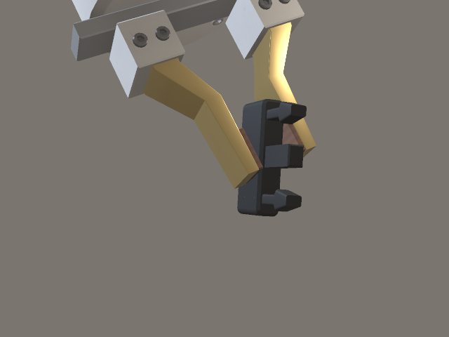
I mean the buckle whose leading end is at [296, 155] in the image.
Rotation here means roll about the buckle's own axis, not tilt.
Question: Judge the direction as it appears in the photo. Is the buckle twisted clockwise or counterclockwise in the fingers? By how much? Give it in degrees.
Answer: clockwise, 24 deg
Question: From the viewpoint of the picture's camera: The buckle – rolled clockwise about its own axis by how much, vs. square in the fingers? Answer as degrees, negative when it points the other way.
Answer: +24
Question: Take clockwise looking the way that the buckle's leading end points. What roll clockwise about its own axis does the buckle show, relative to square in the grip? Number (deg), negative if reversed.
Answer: -24
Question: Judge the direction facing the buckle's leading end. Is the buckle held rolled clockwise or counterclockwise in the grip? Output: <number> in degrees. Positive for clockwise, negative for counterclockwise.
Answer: +24
